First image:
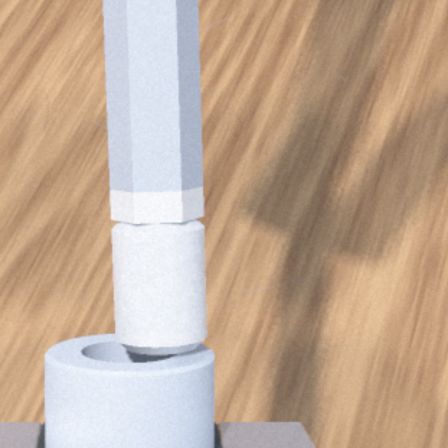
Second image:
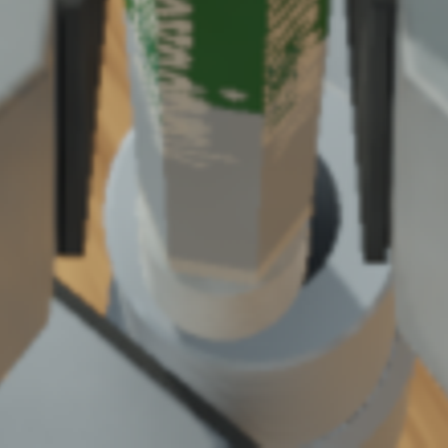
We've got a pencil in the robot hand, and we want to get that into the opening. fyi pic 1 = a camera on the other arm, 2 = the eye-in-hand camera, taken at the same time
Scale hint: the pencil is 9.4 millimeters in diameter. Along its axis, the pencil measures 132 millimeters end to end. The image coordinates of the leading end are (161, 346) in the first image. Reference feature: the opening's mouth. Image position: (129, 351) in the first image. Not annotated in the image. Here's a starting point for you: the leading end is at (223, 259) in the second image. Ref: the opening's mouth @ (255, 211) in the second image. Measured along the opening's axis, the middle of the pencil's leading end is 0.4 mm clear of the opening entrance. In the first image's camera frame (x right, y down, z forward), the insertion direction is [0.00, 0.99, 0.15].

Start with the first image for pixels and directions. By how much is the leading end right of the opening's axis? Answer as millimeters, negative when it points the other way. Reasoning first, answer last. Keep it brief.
Leading end at (161, 346), opening at (129, 351)
Gap along the axis ≈ 0.4 mm
Pushed straight in, it lands at (161, 350)
Its miss has a component of 32.0 px right
Scale that way ≈ 9.78 px/mm
Offset = 32.0 / 9.78 = 3.3 mm
So: 3.3

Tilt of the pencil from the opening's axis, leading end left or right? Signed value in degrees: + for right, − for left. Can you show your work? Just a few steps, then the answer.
Leading end at (161, 346)
30 mm back along its center line: (152, 48)
If it were straight, that would be at (162, 48)
The difference has a component of 10.8 px left
At about 10.14 px/mm, that's 10.8 / 10.14 = 1.1 mm
Its rear end leans asin(1.1 / 30) = 2° that way, so its leading end points right
So: 2
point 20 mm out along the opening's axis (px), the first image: (129, 154)
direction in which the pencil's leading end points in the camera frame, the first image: [0.04, 0.99, 0.14]
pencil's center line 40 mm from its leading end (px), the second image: (225, 58)
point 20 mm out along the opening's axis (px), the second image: (249, 126)
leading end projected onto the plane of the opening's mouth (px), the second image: (223, 260)
